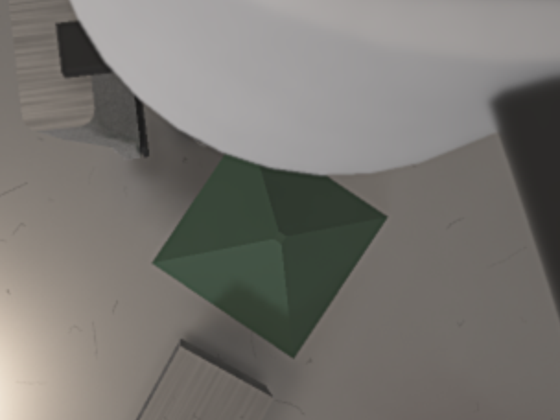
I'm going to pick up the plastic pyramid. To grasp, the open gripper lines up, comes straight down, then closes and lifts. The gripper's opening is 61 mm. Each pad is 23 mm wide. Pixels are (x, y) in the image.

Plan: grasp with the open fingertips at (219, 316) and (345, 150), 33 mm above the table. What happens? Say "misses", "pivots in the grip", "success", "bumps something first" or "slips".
misses
